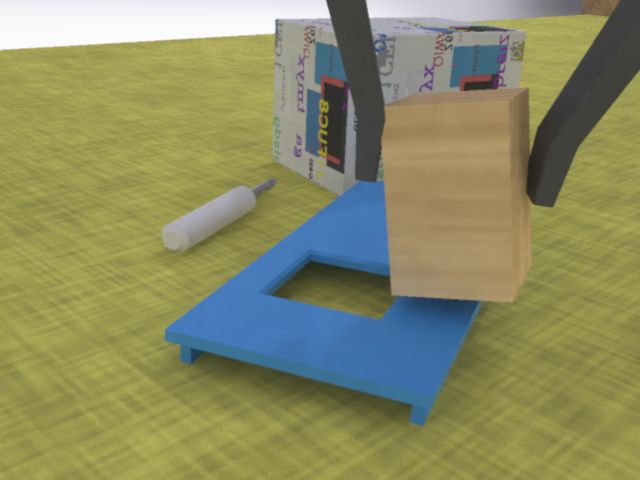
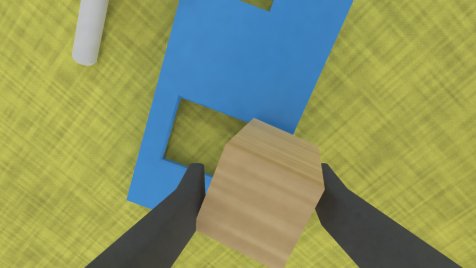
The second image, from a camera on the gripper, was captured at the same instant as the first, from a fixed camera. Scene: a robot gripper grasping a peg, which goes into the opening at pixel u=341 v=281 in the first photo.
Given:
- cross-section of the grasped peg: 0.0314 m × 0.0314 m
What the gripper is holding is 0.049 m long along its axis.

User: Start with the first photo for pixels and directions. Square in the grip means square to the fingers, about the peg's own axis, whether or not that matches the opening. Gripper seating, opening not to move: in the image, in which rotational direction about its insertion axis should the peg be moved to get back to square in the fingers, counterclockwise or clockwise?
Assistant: Counterclockwise
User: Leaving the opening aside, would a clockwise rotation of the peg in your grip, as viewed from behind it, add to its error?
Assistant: Yes
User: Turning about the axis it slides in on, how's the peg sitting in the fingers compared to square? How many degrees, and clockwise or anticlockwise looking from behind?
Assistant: 22 degrees clockwise
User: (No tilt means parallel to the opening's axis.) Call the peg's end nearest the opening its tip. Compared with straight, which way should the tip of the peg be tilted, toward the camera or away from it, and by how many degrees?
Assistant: Away from the camera, 5°
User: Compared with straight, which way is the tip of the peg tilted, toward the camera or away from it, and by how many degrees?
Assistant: Toward the camera, 5°
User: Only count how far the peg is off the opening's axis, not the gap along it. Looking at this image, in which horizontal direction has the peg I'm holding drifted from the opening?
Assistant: To the right.
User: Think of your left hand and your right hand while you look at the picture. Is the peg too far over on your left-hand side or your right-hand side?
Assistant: It's too far over on the right-hand side.
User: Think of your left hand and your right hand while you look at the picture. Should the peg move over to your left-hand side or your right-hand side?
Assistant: It should move over to the left-hand side.
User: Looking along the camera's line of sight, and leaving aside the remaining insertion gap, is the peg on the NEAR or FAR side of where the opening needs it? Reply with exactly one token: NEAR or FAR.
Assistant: NEAR
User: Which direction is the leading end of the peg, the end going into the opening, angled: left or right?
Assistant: right
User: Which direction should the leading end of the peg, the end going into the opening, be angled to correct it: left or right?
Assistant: left
